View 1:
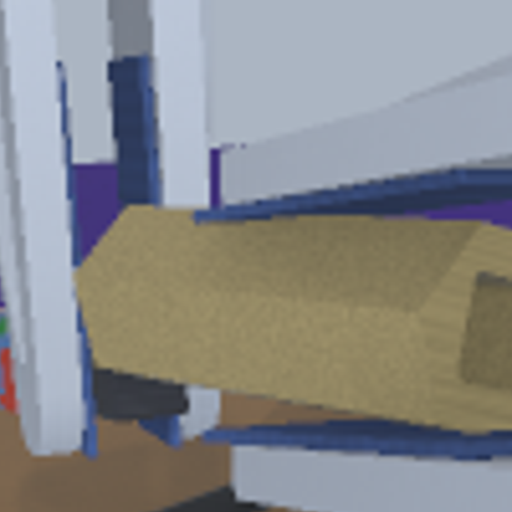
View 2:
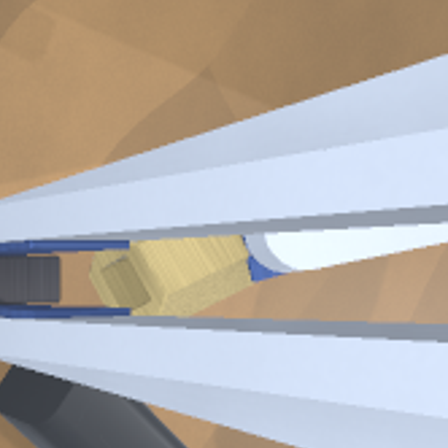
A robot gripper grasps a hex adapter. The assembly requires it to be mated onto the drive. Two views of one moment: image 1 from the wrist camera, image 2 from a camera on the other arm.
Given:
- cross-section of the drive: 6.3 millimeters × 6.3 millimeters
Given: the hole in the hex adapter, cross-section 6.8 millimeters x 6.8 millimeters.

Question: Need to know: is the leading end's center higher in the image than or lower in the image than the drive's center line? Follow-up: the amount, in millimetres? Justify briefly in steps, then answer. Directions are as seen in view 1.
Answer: Leading end at (148, 294), drive at (149, 380)
Gap along the axis ≈ 6.8 mm
Pushed straight on, it lands at (129, 294)
Its miss has a component of 85.5 px up in the image
Scale that way ≈ 12.43 px/mm
Offset = 85.5 / 12.43 = 6.9 mm
Answer: 6.9 mm higher

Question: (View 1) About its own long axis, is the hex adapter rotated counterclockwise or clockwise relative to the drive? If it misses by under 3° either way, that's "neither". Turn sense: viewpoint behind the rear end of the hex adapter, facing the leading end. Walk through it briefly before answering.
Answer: Across its leading end, its midline runs from (132, 374) to (164, 214)
Matched to the drive, that would run from (153, 374) to (143, 213)
So it's rolled about 18° clockwise
Answer: clockwise

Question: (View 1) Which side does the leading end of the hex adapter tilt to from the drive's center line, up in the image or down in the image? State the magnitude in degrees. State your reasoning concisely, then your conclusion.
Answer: Leading end at (148, 294)
30 mm back along its center line: (401, 323)
If it were straight, that would be at (254, 293)
The difference has a component of 29.6 px down in the image
At about 15.67 px/mm, that's 29.6 / 15.67 = 1.9 mm
Its rear end leans asin(1.9 / 30) = 4° that way, so its leading end points up in the image
Answer: 4° up

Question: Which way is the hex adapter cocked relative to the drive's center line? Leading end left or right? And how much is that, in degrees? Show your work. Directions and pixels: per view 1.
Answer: Leading end at (148, 294)
30 mm back along its center line: (401, 323)
If it were straight, that would be at (254, 293)
The difference has a component of 157.1 px right
At about 15.0 px/mm, that's 157.1 / 15.0 = 10.5 mm
Its rear end leans asin(10.5 / 30) = 20° that way, so its leading end points left
Answer: 20° left
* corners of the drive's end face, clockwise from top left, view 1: (113, 350), (178, 343), (184, 409), (120, 417)
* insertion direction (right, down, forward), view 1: [-0.20, -0.03, 0.98]
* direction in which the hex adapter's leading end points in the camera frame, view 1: [-0.53, -0.09, 0.84]
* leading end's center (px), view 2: (125, 285)
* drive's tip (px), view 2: (50, 279)
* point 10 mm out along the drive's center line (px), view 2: (115, 278)
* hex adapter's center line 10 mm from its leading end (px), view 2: (181, 258)
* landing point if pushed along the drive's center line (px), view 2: (78, 286)

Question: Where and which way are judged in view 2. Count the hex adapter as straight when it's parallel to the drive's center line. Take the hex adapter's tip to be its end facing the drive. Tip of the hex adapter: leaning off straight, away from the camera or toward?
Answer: Toward

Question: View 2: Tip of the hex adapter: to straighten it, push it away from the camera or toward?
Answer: Away
